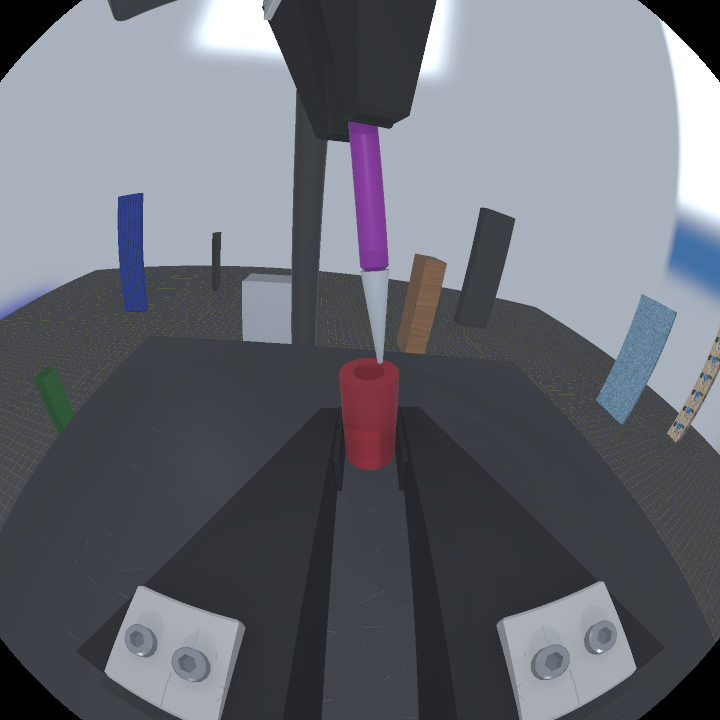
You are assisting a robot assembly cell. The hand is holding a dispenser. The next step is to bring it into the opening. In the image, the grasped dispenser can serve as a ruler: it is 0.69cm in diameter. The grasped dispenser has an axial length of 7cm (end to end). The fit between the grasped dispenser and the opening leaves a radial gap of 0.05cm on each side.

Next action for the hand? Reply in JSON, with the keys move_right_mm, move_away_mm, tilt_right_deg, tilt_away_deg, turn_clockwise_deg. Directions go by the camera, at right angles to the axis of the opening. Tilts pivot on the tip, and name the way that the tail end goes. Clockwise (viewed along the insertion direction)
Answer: {"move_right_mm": -2.9, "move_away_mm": -4.7, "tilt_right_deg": 3, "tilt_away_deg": -4, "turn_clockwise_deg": 0}
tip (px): [380, 362]
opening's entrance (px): [369, 371]
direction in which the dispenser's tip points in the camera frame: [0.08, 0.92, 0.40]
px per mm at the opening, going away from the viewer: 2.0
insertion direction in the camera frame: [0.03, 0.88, 0.47]
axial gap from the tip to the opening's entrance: 0.2 mm
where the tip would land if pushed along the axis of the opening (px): [380, 362]
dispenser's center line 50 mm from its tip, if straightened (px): [377, 162]
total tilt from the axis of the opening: 5 degrees
